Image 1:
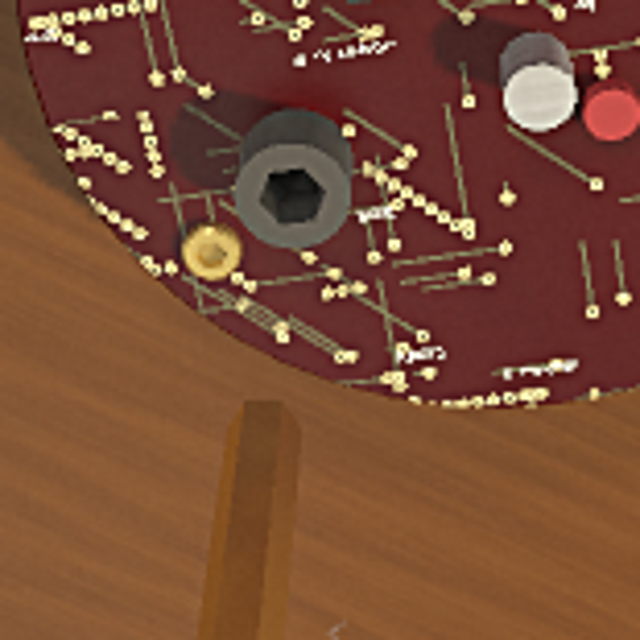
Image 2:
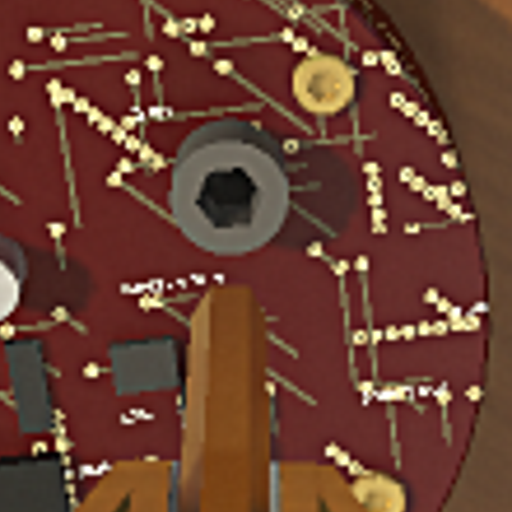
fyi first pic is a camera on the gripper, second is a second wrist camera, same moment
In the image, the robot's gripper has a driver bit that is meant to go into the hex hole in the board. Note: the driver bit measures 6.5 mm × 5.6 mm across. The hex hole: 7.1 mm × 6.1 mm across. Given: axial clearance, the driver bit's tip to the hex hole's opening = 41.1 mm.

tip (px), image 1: x=264, y=426
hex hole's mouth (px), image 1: x=292, y=196
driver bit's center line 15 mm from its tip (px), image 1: x=253, y=528
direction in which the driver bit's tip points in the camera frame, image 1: [0.07, -0.44, 0.90]
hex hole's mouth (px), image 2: x=229, y=198
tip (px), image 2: x=229, y=315
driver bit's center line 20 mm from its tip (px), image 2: x=227, y=401
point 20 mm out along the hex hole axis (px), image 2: x=227, y=259
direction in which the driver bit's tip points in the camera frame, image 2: [-0.05, -0.35, 0.94]
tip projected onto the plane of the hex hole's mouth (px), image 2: x=233, y=180
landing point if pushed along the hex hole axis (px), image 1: x=289, y=213

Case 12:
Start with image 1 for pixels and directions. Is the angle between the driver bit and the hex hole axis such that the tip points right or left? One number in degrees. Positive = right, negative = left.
0.0

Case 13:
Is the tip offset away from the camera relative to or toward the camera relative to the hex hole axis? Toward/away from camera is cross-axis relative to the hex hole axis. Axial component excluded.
away

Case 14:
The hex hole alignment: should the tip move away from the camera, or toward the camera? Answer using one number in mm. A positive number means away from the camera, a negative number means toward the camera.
-2
